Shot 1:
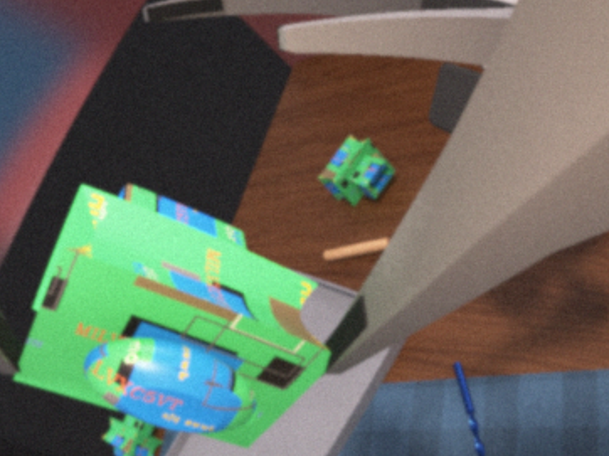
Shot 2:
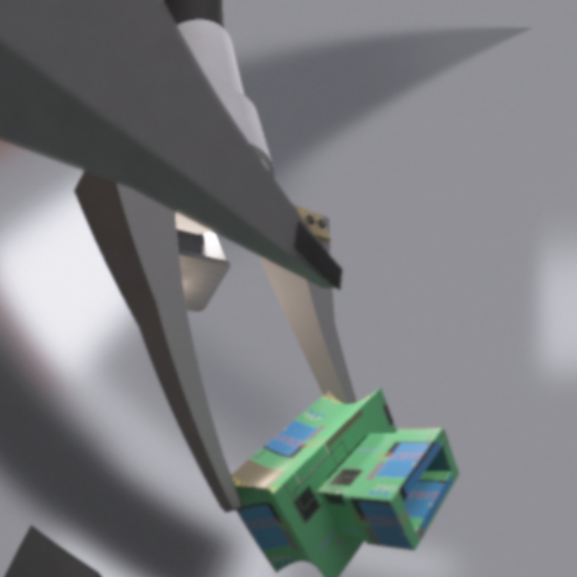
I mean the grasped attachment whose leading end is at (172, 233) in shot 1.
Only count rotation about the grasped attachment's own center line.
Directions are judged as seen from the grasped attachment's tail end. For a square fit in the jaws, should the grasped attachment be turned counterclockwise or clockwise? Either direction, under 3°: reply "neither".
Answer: Counterclockwise

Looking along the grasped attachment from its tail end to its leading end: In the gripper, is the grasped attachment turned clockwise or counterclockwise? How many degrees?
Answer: Clockwise, 25°

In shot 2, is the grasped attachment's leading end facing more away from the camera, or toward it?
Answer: Toward

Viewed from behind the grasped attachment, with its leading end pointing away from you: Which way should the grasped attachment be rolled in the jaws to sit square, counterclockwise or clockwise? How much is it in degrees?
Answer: Counterclockwise, 25°

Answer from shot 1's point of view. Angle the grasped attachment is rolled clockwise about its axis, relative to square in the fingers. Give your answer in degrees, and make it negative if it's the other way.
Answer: 25
